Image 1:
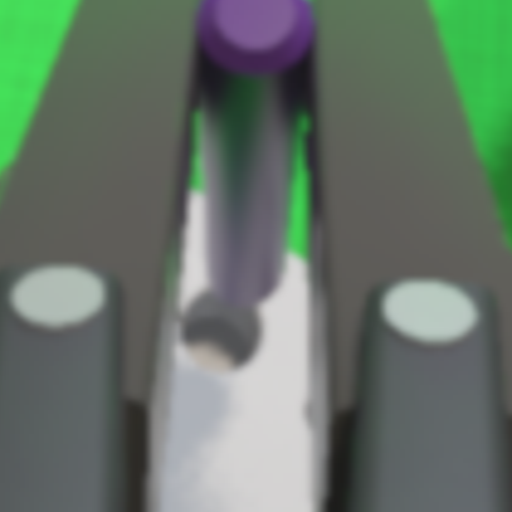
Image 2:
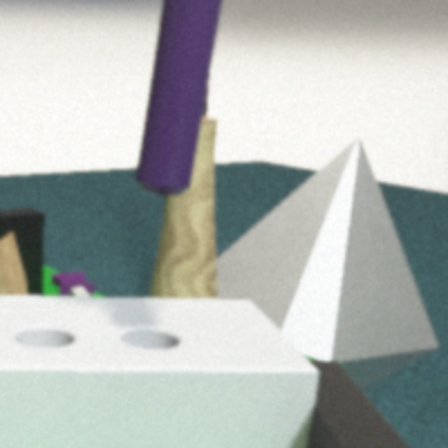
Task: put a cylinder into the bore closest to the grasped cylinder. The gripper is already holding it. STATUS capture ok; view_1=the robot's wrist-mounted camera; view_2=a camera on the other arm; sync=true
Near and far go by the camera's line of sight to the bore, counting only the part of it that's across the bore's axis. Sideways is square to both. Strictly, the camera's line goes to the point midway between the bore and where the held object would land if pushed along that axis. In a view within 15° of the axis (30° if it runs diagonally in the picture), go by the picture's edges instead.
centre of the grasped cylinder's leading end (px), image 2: x=160, y=192
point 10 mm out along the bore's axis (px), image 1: x=230, y=306
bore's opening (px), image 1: x=221, y=329
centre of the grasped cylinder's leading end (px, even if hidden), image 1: x=245, y=269
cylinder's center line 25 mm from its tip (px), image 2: x=188, y=27
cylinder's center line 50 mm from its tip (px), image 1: x=253, y=72
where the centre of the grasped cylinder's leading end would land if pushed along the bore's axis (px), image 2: x=150, y=337
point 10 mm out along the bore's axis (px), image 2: x=154, y=279
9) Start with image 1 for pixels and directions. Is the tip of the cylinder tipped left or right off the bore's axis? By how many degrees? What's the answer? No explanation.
right, 6 degrees
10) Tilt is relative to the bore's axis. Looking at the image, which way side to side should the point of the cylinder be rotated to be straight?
Left
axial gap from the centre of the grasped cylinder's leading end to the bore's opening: 24.2 mm
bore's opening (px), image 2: x=149, y=337
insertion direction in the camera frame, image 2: [-0.05, 0.97, 0.24]
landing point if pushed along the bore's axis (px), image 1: x=221, y=328
